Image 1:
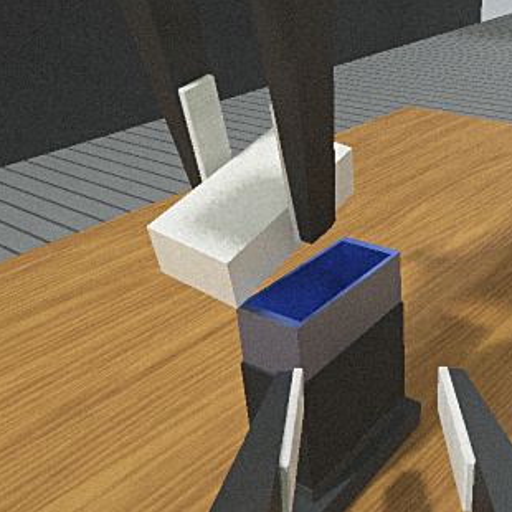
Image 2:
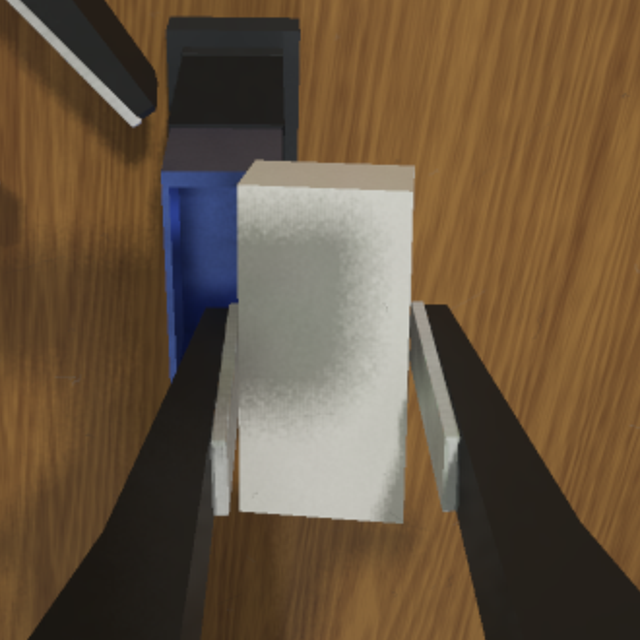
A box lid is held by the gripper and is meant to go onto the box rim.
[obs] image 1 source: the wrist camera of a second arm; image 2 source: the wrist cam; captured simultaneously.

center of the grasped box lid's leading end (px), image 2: [332, 318]
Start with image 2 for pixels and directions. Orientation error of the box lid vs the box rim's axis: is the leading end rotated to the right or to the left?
right
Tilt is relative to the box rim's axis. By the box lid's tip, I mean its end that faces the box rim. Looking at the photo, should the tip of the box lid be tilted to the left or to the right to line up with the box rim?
To the left.
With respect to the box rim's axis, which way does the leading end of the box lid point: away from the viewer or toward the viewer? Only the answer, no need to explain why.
away
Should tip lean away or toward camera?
toward
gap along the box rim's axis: 11.2 mm
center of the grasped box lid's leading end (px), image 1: [263, 230]
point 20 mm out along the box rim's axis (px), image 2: [218, 360]
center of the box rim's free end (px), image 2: [223, 291]
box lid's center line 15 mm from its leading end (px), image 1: [256, 189]
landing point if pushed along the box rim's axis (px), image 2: [329, 281]
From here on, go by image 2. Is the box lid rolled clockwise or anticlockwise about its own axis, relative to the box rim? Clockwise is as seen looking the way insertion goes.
anticlockwise
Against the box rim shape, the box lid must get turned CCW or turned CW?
CW
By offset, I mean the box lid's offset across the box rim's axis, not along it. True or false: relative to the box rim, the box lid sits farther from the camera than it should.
False
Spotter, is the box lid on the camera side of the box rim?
Yes
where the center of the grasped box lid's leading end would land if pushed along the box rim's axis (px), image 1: [267, 264]
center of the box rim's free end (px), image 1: [323, 277]
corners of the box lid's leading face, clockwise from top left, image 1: [161, 272], [284, 166], [354, 192], [237, 309]
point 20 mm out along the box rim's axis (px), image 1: [319, 213]
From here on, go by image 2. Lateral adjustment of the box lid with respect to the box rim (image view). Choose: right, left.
Left
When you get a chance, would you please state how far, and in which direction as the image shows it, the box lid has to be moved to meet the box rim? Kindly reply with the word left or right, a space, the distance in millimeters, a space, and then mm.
left 19.5 mm
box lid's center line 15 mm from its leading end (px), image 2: [323, 354]
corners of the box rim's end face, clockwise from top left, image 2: [160, 171], [282, 172], [279, 397], [171, 398]
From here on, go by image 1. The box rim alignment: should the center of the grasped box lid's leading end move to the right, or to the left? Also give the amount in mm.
right, 16.0 mm
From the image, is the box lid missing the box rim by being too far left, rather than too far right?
Yes
